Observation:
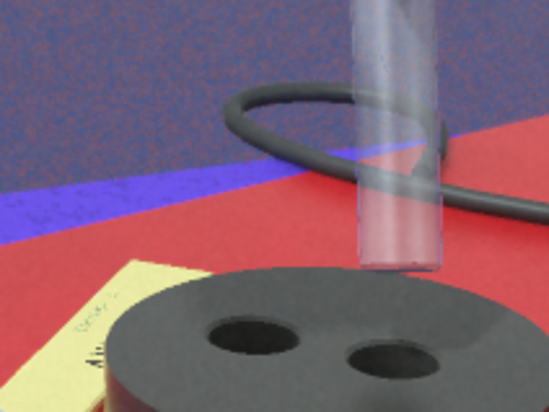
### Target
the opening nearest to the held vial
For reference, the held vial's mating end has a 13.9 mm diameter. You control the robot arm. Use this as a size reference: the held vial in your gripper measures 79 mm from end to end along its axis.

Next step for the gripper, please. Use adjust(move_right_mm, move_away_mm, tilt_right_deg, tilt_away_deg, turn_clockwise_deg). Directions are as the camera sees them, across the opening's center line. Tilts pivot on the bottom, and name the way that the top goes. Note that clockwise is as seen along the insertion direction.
adjust(-0.4, -5.4, 5, -25, 0)
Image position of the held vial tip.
[401, 270]
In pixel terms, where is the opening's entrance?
[394, 358]
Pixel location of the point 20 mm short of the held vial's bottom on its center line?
[397, 151]
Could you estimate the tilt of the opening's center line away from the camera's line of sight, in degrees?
66
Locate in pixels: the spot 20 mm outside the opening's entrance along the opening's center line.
[400, 248]
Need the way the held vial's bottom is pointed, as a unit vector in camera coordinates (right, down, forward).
[0.03, 1.00, 0.05]
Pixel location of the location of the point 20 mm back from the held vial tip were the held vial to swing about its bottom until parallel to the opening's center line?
[408, 157]
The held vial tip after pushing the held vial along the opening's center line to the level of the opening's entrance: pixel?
[397, 346]
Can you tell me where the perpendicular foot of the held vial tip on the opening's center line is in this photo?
[398, 282]
